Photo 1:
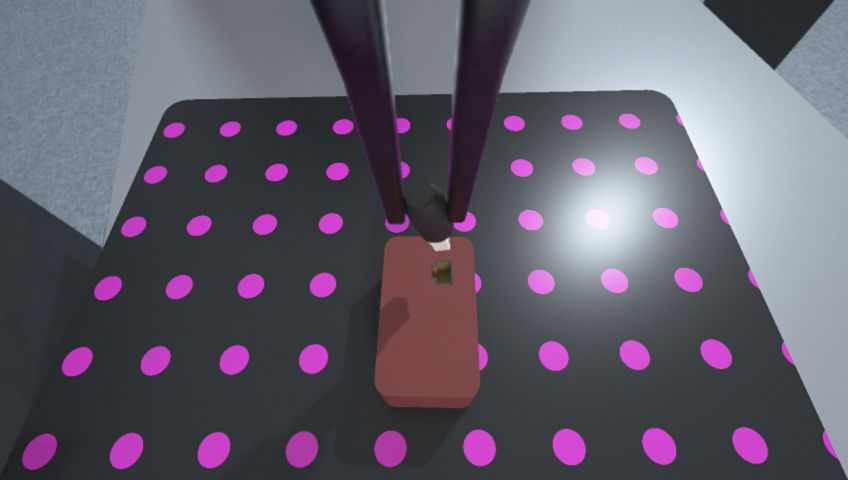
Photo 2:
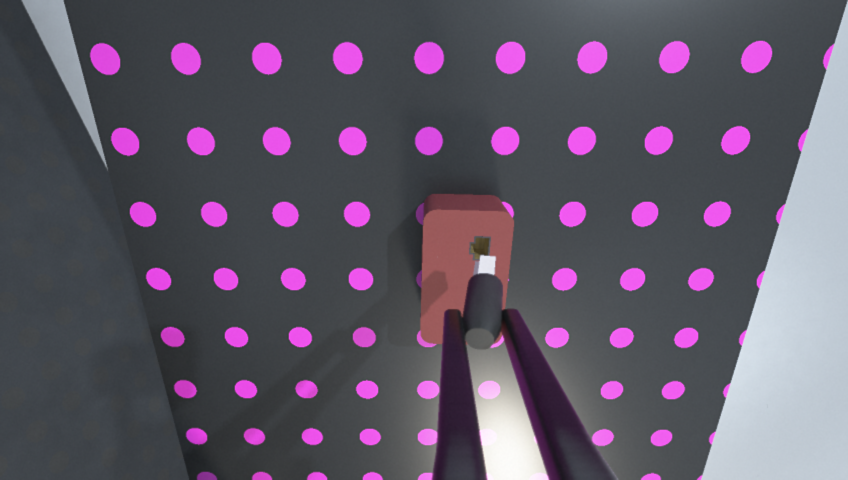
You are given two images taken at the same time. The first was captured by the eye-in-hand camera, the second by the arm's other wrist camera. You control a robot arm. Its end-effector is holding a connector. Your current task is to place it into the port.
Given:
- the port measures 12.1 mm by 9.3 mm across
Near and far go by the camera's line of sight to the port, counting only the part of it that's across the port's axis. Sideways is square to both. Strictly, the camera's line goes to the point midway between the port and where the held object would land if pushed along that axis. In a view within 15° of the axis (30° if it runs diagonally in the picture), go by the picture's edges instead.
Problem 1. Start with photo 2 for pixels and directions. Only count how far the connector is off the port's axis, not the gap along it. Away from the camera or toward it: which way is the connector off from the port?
toward
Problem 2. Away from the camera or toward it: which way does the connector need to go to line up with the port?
away
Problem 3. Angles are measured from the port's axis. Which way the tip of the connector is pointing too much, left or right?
It points too much to the right.
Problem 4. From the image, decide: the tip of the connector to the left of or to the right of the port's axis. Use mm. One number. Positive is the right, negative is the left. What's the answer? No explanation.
-0.4
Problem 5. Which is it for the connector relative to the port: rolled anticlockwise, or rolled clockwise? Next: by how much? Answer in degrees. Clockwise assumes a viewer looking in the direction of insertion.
Anticlockwise, 2°
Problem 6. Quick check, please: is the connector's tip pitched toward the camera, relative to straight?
Yes
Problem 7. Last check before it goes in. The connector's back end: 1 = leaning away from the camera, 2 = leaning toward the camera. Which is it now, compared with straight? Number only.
1
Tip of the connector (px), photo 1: (442, 238)
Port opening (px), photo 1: (444, 272)
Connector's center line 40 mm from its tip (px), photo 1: (423, 202)
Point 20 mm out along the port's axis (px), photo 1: (445, 253)
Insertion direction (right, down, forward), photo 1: [0.02, 0.51, 0.86]
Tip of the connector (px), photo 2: (487, 266)
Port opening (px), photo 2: (481, 248)
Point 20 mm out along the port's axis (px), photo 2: (487, 263)
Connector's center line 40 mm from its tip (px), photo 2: (480, 327)
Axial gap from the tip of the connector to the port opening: 29.6 mm
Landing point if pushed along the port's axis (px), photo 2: (479, 243)
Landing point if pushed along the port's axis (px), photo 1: (440, 266)
